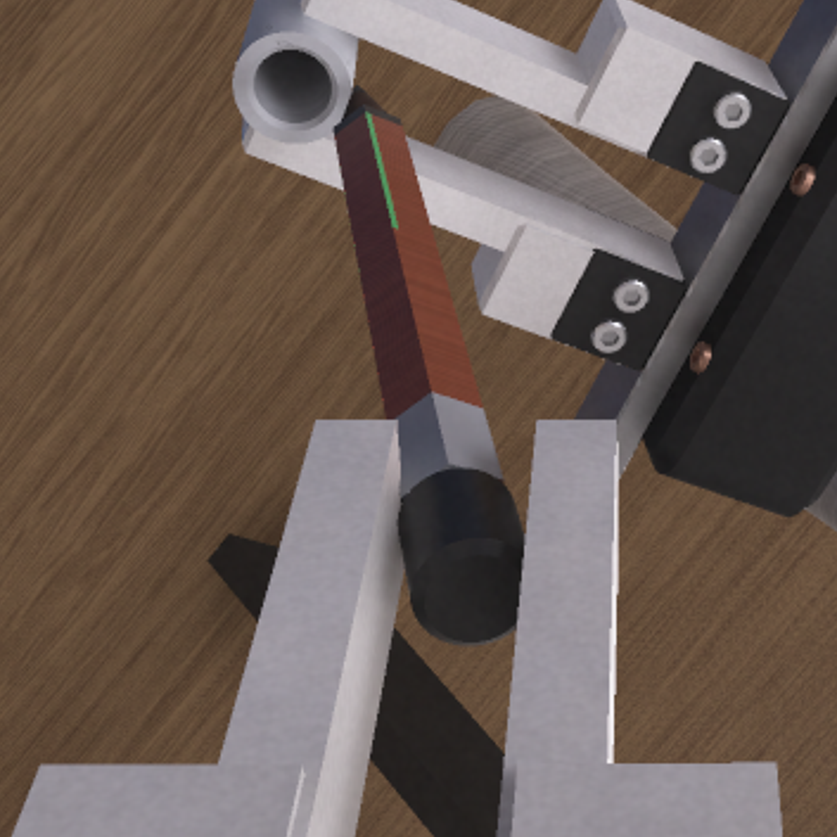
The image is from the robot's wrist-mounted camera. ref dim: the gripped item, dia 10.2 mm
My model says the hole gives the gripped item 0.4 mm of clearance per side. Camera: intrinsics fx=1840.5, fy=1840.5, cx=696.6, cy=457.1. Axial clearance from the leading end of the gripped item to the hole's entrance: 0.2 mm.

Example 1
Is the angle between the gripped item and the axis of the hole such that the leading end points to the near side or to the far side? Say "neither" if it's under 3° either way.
Far side

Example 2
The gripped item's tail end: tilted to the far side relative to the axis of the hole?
No

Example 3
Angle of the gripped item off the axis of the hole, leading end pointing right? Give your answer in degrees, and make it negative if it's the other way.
-6

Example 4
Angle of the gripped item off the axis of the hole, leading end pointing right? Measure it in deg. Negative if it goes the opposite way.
-6
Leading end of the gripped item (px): [357, 88]
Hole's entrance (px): [292, 88]
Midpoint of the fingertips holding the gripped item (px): [471, 480]
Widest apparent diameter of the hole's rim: 80 px
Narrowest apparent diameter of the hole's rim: 72 px
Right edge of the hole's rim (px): [331, 96]
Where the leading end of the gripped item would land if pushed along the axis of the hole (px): [357, 88]
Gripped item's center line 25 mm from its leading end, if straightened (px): [349, 155]
